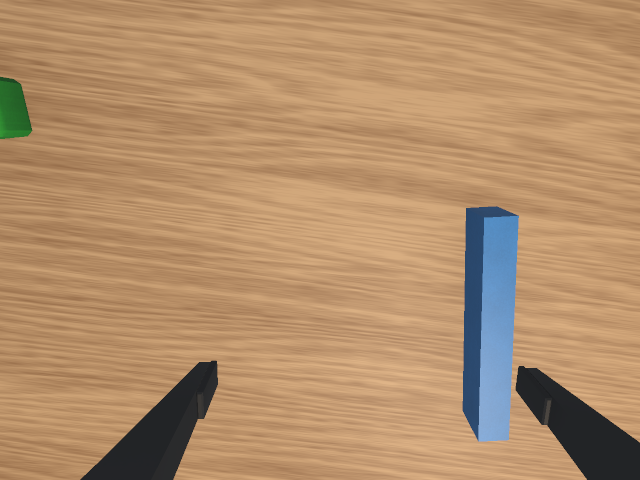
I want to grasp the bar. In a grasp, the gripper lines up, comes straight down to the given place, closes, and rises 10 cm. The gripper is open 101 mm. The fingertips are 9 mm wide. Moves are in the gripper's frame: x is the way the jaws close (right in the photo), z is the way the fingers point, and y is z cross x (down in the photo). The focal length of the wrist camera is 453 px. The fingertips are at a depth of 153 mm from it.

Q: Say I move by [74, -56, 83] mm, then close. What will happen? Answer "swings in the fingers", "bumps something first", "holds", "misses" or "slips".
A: misses
